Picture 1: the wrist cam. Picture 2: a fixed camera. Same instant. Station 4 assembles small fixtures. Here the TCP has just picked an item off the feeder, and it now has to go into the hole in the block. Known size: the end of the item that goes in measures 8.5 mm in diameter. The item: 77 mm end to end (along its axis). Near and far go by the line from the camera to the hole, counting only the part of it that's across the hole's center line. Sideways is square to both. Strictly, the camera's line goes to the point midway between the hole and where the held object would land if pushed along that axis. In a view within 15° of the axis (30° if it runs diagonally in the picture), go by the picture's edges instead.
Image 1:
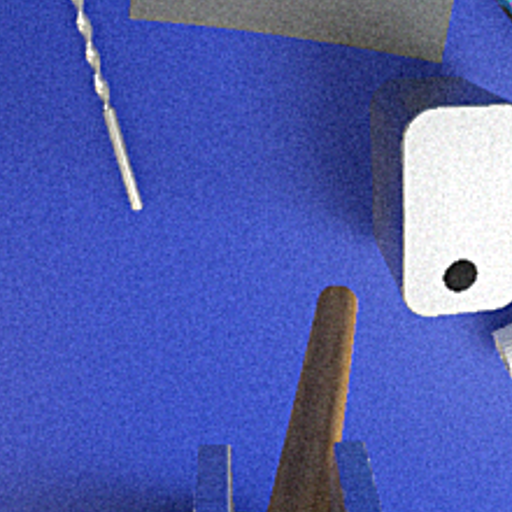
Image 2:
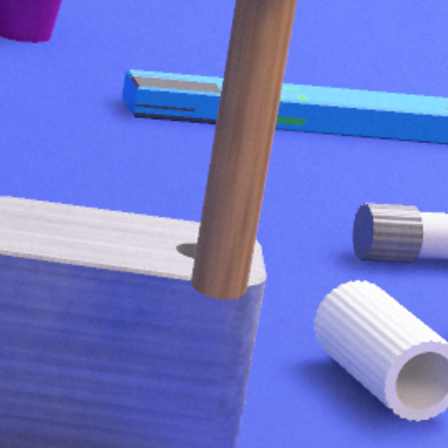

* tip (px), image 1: [337, 302]
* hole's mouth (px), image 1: [460, 275]
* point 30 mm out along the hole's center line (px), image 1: [510, 351]
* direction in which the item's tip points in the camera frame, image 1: [0.18, -0.45, 0.88]
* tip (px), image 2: [219, 284]
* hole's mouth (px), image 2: [202, 252]
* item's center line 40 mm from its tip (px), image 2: [258, 49]
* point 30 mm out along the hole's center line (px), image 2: [232, 74]
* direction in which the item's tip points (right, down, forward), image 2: [-0.05, 0.86, 0.51]
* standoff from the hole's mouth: 5 mm
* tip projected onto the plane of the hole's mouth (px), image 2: [214, 312]
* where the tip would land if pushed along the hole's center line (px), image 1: [334, 291]
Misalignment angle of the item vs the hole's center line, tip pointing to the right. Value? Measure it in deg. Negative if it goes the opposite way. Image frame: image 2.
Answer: 0
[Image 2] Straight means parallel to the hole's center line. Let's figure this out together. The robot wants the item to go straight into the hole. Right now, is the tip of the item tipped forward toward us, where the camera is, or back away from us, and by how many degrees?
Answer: Back away from us, 13 degrees.
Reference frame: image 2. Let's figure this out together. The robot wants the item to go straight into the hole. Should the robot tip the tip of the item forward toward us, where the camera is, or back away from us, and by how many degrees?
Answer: Forward toward us, 13 degrees.
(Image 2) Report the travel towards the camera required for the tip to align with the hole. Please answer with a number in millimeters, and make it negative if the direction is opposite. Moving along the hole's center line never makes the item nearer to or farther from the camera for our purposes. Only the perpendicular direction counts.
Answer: -29
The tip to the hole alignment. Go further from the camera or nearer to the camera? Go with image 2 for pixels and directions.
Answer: further
